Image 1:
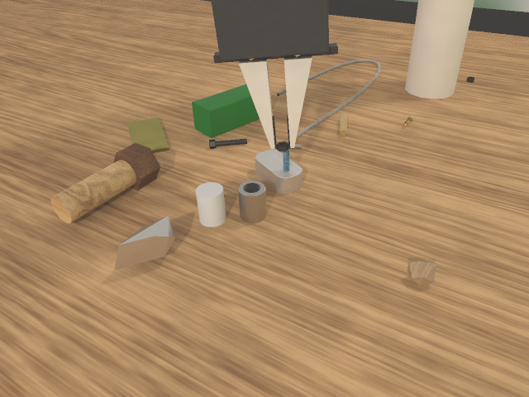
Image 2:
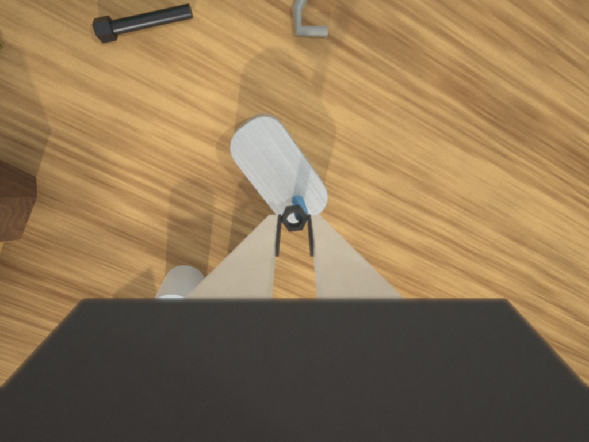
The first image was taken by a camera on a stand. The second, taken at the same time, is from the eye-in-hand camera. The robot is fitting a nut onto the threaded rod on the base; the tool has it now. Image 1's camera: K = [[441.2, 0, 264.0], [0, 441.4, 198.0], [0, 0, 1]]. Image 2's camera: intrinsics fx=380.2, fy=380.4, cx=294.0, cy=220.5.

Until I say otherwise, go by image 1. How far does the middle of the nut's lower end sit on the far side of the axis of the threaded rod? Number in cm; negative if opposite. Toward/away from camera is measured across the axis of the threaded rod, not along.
+0.01
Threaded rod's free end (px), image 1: (286, 149)
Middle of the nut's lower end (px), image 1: (282, 149)
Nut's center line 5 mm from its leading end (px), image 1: (282, 144)
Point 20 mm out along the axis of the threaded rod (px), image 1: (286, 128)
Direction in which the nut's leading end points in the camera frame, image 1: [0.02, 0.82, 0.57]
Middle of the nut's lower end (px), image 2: (293, 216)
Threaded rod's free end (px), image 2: (301, 215)
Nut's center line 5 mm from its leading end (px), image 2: (294, 220)
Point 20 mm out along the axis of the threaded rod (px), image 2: (306, 233)
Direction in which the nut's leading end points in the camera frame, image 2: [-0.07, -0.35, 0.93]
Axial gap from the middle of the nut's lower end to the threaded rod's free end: 0.02 cm
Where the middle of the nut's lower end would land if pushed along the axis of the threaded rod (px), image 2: (293, 215)
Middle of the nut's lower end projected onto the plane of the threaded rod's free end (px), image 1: (282, 149)
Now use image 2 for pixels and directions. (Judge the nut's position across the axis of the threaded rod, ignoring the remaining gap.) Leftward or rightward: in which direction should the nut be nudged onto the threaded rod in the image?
Rightward
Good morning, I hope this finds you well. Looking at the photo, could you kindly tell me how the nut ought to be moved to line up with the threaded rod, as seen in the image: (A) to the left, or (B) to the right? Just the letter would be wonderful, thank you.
B
